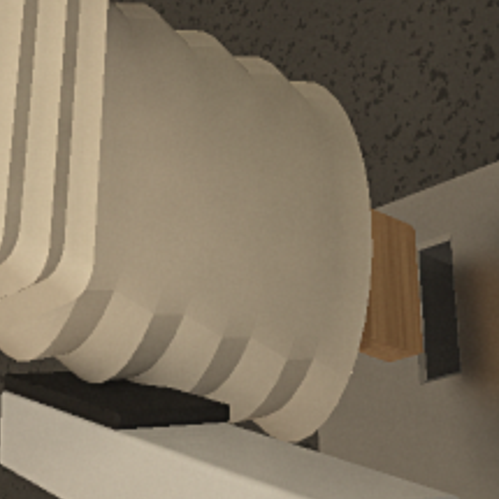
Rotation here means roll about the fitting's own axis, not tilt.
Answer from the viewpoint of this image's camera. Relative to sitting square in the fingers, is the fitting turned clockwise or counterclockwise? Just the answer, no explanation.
Counterclockwise

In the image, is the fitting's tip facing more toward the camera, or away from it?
Away

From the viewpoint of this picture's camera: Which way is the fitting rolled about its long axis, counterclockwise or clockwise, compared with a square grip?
Counterclockwise

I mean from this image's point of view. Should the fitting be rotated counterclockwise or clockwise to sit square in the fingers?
Clockwise

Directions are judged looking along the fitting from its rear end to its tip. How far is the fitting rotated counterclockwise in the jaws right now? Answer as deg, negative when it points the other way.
22
